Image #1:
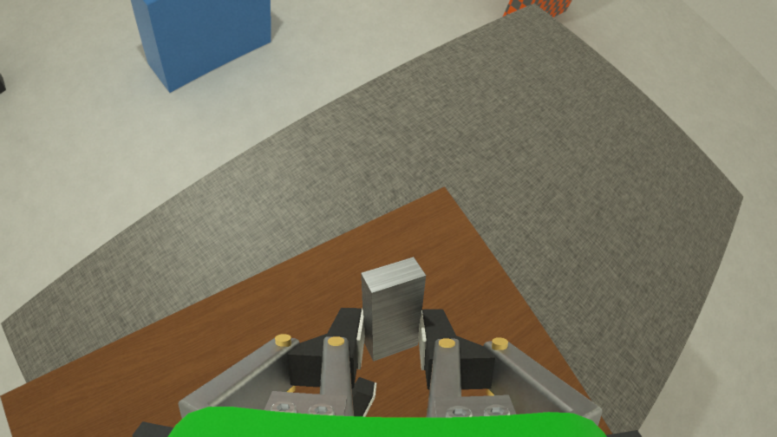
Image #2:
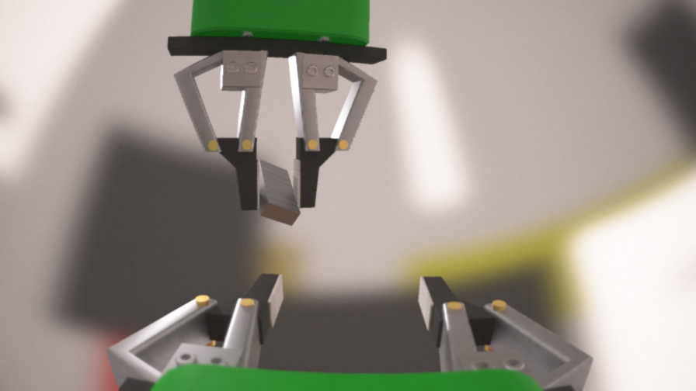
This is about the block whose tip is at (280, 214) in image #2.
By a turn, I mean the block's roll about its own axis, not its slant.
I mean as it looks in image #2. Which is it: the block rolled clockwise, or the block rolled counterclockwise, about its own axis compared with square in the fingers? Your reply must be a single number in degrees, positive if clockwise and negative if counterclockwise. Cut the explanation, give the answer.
25
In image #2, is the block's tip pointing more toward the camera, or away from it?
toward
